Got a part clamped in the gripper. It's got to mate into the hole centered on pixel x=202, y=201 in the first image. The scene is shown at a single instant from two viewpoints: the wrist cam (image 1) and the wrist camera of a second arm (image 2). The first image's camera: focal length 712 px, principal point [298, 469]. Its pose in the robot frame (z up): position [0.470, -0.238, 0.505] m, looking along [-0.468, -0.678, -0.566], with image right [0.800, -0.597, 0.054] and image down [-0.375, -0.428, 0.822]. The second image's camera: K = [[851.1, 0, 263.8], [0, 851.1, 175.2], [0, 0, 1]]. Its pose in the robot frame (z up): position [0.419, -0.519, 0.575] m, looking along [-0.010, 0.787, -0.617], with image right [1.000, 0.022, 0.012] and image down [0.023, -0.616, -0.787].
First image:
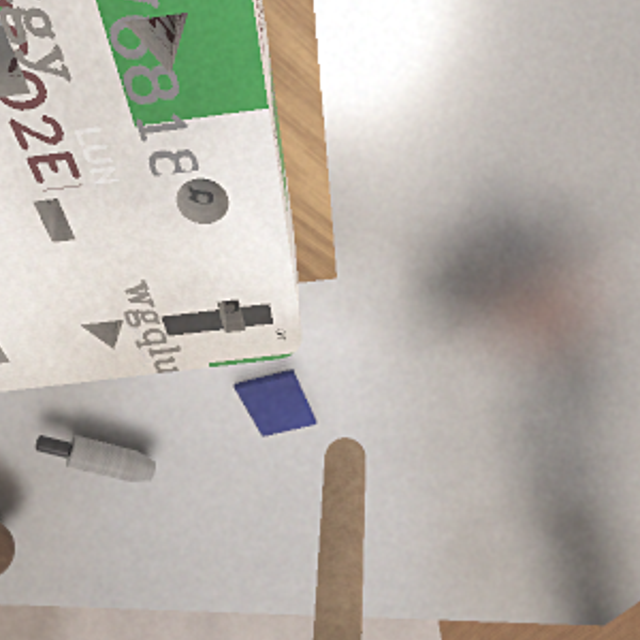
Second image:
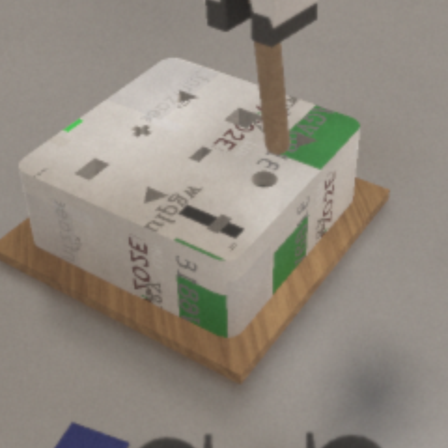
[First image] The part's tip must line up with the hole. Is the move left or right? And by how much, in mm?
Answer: Left, 22.8 mm
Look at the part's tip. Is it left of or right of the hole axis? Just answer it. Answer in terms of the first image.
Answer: Right
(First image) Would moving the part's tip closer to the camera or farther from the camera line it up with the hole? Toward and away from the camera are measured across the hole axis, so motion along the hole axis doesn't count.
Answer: Closer
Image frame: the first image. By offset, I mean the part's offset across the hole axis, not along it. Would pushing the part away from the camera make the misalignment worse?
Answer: Yes
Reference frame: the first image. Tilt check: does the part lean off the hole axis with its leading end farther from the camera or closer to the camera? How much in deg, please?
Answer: 0°
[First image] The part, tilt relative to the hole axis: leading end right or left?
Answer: Right
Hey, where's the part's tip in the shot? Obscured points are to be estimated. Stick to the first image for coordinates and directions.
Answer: [345, 441]
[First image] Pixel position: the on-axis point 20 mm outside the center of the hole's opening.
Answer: [199, 279]
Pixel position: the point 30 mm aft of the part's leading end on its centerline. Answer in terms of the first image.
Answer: [339, 602]
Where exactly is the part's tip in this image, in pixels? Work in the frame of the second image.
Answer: [278, 152]
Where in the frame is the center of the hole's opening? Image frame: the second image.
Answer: [264, 179]
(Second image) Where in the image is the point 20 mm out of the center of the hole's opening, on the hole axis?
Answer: [265, 131]
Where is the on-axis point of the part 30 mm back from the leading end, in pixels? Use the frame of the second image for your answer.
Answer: [268, 57]
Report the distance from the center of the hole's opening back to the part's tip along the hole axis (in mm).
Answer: 35.6 mm
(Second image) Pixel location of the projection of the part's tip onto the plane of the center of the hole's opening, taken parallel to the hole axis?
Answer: [275, 245]
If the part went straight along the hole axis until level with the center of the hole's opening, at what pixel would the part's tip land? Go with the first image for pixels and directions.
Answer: [329, 300]
